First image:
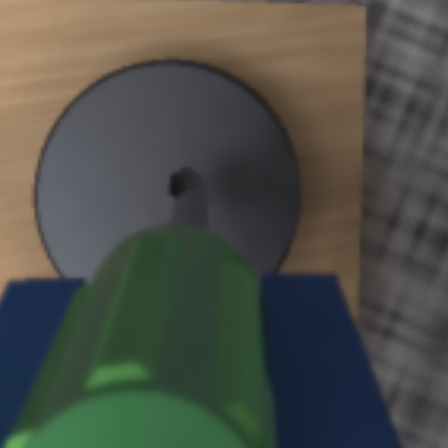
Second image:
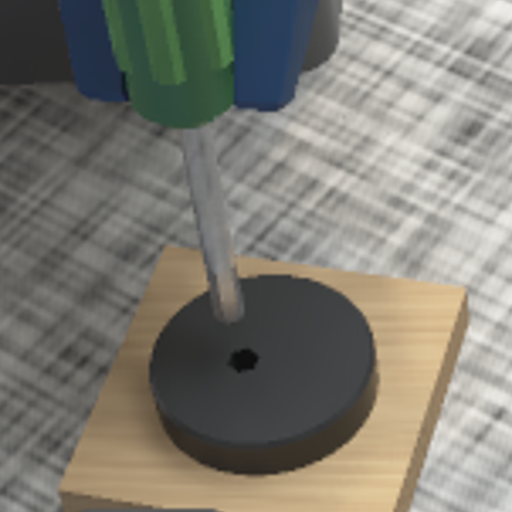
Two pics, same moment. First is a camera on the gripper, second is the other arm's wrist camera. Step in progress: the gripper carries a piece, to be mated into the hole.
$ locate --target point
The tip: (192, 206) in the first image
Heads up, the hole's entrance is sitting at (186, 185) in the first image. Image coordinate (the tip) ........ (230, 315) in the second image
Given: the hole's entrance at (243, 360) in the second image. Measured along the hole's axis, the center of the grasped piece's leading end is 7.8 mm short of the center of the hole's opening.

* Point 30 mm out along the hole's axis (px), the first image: (164, 218)
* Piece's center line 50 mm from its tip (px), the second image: (174, 23)
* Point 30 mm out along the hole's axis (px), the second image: (212, 214)
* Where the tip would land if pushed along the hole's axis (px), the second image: (237, 351)
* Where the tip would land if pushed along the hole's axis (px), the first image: (196, 198)
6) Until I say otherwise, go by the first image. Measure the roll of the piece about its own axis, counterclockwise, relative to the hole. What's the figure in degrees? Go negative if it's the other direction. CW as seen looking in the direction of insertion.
3
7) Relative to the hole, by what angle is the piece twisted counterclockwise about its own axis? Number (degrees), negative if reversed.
3
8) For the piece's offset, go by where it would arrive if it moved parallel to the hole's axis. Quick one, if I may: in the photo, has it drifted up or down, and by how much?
Down, 1.5 mm
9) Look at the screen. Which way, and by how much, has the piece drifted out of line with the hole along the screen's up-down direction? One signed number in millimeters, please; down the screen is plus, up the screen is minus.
+1.5 mm
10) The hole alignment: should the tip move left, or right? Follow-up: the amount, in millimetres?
Left, 1.3 mm
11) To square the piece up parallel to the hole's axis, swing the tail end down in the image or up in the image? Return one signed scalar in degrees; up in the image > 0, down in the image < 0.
6
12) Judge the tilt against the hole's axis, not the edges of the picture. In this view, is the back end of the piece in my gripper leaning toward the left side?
No
